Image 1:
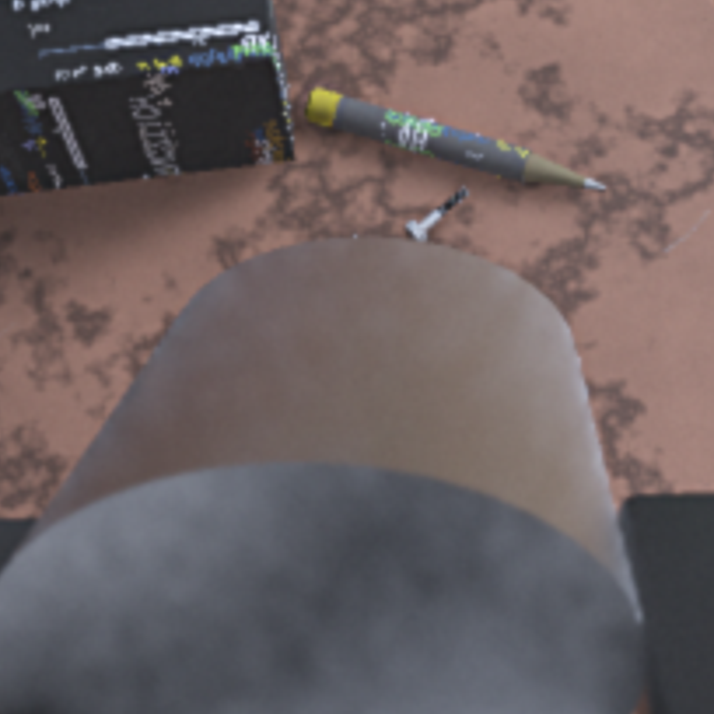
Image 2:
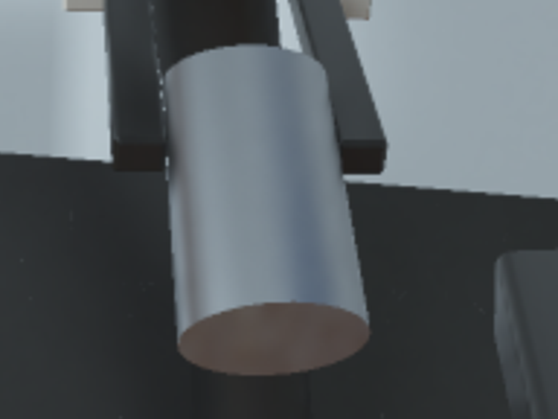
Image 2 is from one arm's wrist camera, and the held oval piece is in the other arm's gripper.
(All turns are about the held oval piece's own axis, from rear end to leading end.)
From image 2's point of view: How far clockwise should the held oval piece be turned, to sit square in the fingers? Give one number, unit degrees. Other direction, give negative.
4
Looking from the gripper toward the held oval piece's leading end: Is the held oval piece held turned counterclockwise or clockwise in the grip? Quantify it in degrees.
4 degrees clockwise
